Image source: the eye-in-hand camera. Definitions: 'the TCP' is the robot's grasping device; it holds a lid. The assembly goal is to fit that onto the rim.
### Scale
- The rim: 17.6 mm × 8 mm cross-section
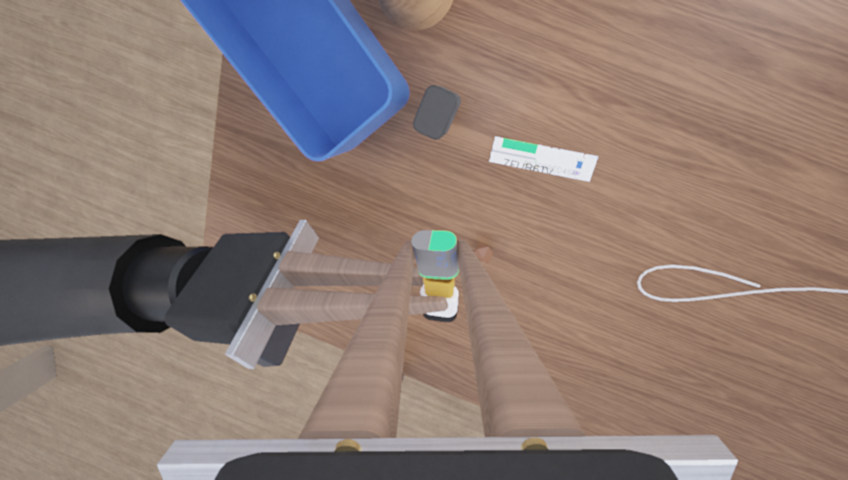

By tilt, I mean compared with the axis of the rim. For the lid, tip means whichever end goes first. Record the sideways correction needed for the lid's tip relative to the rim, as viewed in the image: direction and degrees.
Left, 5.0°
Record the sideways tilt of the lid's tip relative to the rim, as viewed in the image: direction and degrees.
Right, 5.0°
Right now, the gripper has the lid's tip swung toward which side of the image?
Right
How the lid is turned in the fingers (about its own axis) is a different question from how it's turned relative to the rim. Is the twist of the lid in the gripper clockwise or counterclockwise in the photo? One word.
clockwise
